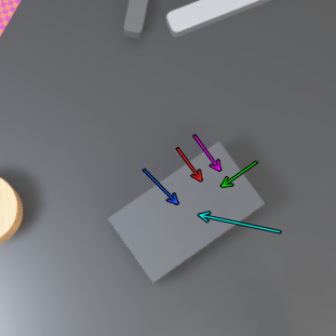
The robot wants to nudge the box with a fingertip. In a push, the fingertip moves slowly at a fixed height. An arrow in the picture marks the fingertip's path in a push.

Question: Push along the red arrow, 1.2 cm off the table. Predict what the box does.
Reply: It slides, and turns clockwise by about 15° (seen from above).
